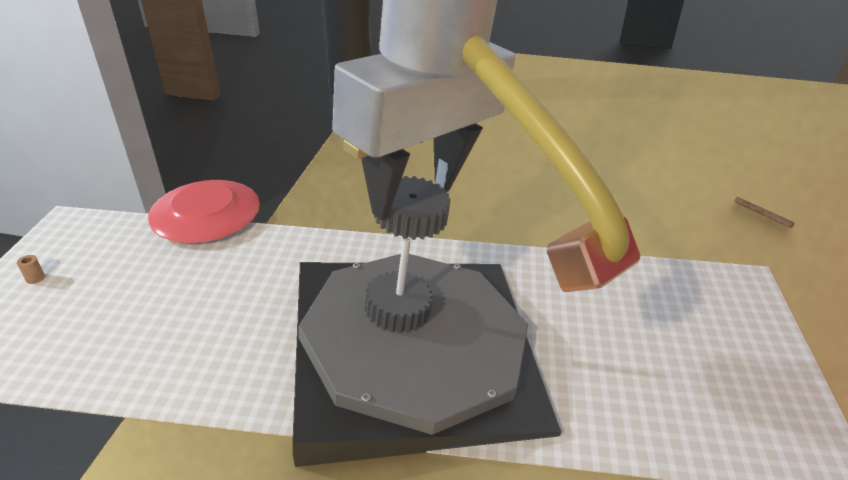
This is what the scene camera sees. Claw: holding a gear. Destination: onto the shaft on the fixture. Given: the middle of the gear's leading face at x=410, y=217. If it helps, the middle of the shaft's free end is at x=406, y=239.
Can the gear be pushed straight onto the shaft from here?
Yes. It's lined up and straight, so push it straight on.

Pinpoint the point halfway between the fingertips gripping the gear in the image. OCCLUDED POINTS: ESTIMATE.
x=412, y=202

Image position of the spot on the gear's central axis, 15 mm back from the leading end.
x=413, y=197

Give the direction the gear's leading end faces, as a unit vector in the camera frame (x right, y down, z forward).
[-0.11, 0.79, 0.61]

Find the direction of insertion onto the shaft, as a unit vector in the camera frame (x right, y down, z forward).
[-0.12, 0.79, 0.59]

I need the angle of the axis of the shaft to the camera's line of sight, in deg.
53°

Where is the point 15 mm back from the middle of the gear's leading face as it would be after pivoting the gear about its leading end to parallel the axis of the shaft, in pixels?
x=413, y=197

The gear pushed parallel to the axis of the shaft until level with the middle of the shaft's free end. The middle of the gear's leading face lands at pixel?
x=407, y=239
